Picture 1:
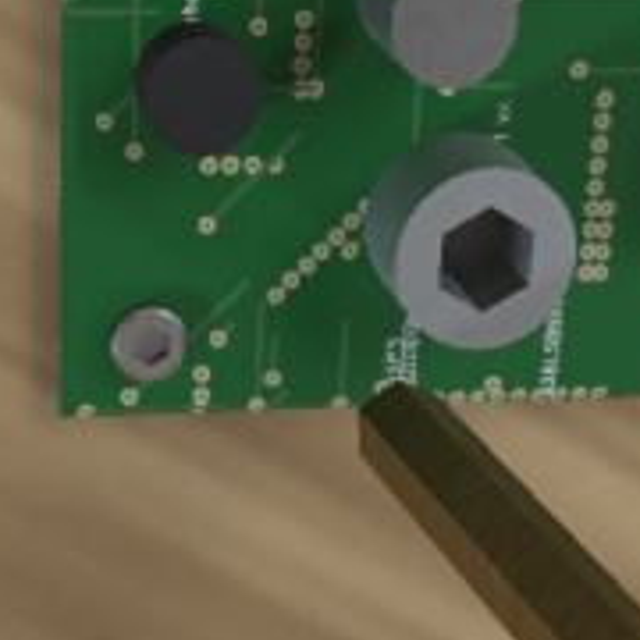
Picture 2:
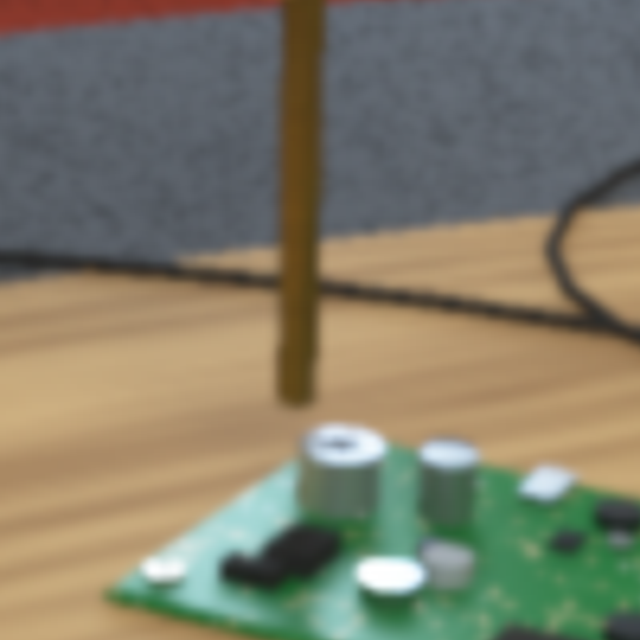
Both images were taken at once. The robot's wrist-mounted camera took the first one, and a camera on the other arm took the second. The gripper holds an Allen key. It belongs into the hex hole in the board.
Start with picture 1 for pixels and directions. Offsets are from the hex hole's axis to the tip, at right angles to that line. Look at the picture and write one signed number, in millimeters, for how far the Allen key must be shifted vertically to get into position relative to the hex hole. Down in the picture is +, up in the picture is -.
-9 mm
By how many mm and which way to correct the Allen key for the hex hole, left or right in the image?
6 mm right
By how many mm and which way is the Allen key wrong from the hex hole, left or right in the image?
6 mm left
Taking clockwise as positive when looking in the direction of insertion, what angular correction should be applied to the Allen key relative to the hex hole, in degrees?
6°
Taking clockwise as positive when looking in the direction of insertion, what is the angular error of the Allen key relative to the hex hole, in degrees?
-6°
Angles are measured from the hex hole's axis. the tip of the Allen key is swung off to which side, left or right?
left
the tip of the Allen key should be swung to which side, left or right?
right
